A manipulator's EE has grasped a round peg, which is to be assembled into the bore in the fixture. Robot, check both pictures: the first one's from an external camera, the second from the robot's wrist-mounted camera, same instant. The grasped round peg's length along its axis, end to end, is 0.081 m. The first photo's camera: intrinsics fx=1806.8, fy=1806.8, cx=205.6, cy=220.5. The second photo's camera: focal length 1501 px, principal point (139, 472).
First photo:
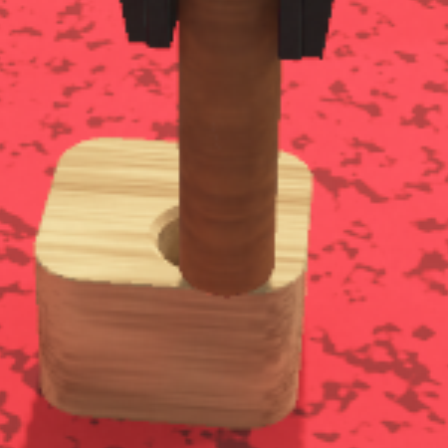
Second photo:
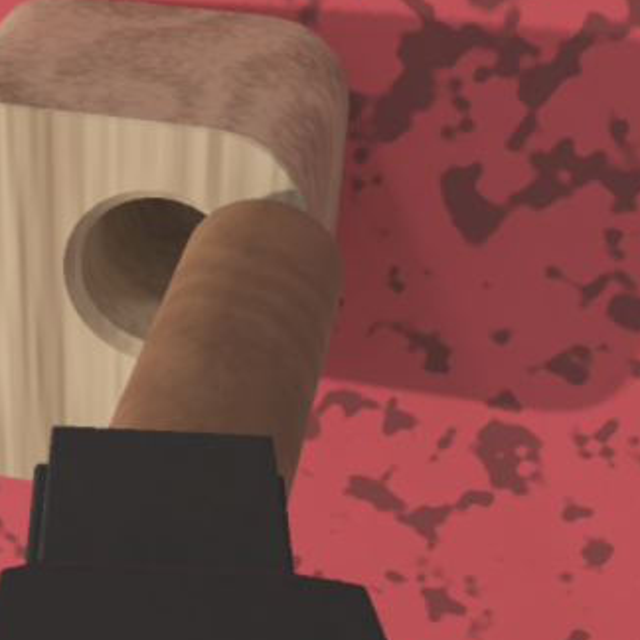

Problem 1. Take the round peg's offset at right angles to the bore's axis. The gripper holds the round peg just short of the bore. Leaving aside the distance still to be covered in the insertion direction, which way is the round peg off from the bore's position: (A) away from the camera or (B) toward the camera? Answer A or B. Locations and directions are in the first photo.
B
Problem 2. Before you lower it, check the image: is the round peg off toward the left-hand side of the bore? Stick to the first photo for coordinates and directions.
No
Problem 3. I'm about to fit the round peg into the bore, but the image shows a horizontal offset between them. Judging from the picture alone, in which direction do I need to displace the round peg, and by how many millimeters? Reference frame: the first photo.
Left, 4.5 mm.
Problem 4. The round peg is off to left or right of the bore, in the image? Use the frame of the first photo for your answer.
Right
